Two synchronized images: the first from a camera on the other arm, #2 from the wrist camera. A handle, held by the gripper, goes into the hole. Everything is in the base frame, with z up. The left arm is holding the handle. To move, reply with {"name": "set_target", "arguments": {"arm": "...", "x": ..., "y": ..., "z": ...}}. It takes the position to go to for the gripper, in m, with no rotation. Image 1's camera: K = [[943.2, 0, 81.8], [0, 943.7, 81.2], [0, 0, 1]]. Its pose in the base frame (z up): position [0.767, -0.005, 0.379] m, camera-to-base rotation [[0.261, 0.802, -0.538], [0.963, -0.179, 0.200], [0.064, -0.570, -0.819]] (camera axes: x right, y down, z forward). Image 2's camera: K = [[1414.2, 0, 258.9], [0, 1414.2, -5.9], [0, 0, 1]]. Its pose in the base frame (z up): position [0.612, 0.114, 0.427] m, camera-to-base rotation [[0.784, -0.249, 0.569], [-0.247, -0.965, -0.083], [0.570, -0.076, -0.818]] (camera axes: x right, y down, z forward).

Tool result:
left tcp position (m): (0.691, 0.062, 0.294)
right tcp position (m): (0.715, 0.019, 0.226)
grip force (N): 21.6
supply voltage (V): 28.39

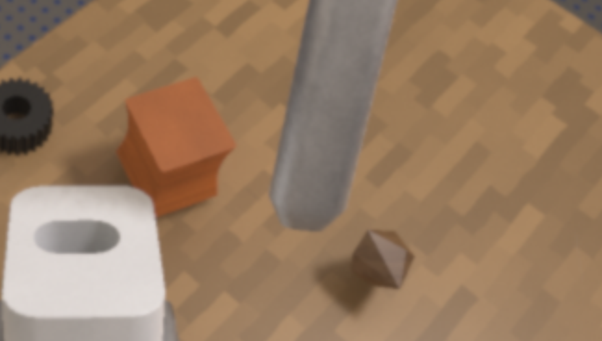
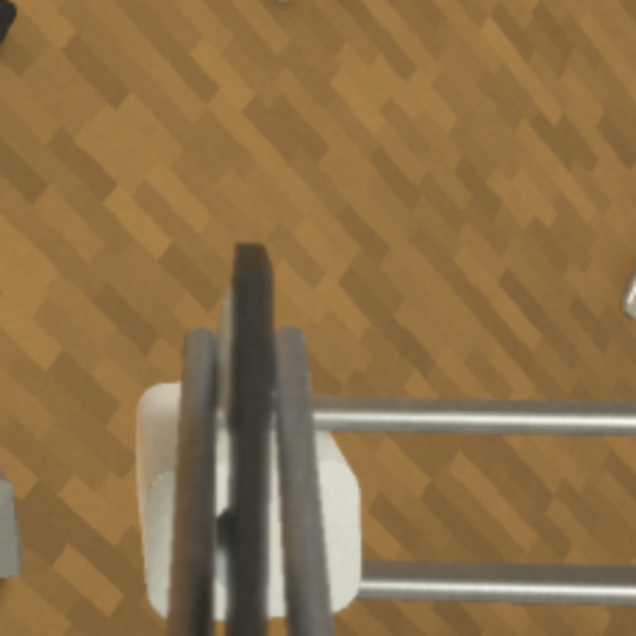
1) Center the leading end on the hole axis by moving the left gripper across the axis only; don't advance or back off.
{"name": "set_target", "arguments": {"arm": "left", "x": 0.682, "y": 0.029, "z": 0.292}}
